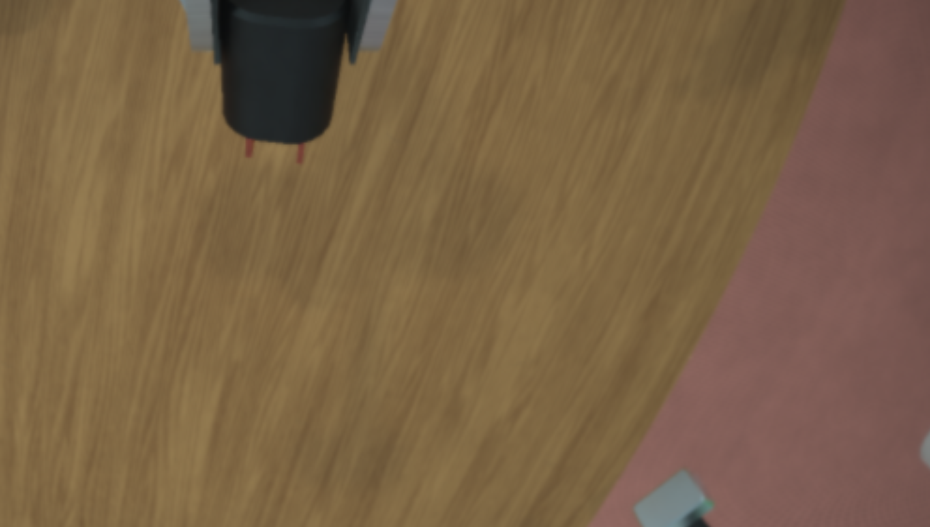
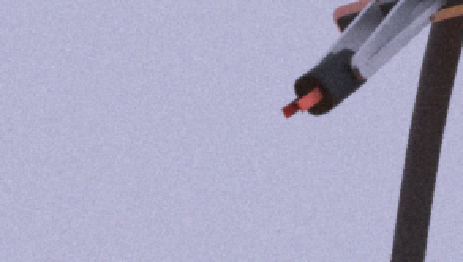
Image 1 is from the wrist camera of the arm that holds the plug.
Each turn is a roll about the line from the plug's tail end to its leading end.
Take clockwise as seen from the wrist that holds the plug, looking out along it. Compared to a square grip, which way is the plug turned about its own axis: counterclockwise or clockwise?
Clockwise
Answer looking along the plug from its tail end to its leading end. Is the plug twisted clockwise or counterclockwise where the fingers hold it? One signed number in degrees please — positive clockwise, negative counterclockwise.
+9
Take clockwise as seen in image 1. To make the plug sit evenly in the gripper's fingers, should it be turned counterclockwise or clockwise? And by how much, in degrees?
9 degrees counterclockwise
